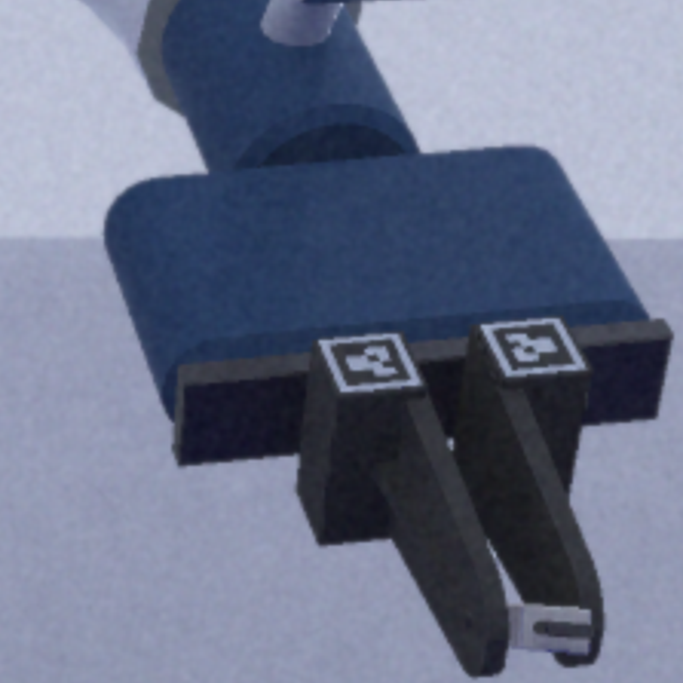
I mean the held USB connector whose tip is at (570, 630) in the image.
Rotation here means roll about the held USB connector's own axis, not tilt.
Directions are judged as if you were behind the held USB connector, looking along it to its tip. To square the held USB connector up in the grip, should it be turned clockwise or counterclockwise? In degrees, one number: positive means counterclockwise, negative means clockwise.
-10.6
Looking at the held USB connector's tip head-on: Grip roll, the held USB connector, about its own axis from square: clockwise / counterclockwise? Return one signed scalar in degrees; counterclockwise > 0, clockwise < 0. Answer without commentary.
-10.6
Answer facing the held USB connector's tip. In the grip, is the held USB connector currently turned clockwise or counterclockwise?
Clockwise
